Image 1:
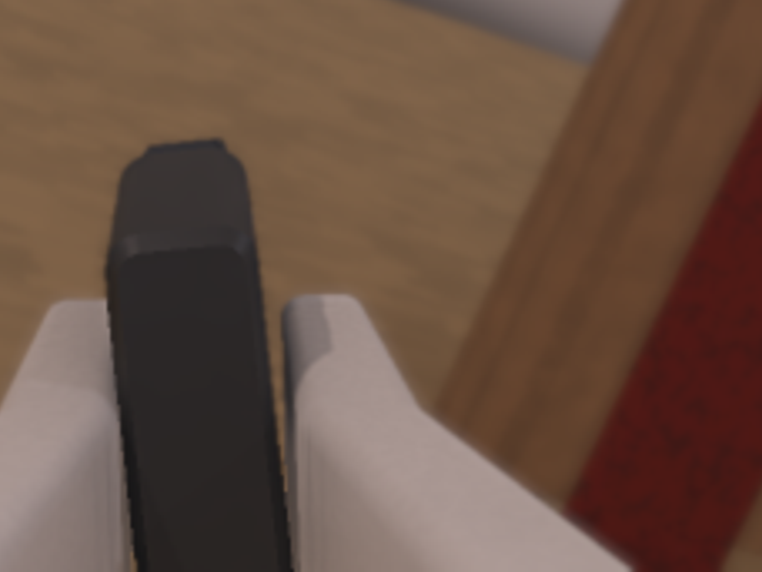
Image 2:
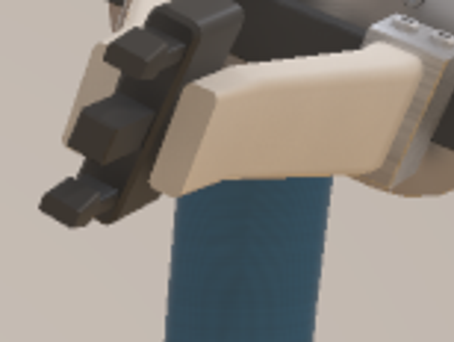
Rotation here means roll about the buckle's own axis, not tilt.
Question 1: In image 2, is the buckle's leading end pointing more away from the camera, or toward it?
Toward

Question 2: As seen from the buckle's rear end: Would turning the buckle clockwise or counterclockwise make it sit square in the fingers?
Clockwise

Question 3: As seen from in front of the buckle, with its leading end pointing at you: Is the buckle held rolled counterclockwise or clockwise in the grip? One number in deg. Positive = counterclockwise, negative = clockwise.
-5

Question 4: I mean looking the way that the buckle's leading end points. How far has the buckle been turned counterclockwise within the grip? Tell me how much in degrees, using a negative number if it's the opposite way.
5

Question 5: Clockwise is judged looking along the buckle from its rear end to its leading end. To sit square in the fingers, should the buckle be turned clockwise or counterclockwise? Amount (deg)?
Clockwise, 5°

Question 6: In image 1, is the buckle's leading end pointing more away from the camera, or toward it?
Away
